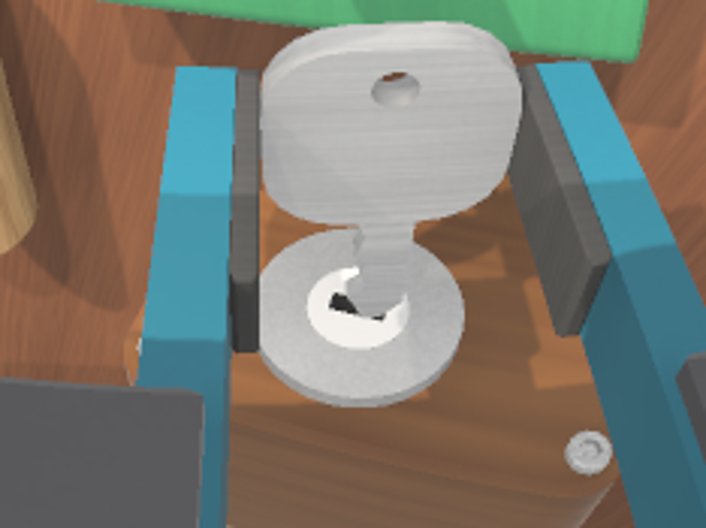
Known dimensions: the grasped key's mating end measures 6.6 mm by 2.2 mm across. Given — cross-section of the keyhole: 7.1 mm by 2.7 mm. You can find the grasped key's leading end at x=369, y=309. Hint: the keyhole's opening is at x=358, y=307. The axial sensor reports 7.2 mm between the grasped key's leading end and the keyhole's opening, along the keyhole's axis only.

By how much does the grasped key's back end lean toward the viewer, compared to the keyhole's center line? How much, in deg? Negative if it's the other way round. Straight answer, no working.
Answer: 5
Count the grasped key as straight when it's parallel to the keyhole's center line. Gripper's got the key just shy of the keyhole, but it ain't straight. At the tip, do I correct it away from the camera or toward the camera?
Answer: Toward
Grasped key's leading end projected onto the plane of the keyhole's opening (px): x=364, y=343
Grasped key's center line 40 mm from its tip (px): x=396, y=44
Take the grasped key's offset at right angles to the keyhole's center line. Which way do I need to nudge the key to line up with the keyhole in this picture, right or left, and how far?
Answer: Left, 1 mm
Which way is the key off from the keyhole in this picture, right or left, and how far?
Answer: Right, 1 mm
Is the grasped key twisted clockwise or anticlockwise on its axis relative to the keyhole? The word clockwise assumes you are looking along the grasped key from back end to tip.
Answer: Anticlockwise
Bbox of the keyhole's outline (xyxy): [327, 292, 388, 321]
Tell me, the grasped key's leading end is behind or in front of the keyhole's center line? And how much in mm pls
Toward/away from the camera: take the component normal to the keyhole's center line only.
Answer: In front, 5 mm
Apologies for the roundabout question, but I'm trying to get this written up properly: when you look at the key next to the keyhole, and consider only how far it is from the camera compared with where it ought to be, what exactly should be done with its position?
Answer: Move it farther from the camera
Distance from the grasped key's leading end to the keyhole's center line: 6 mm
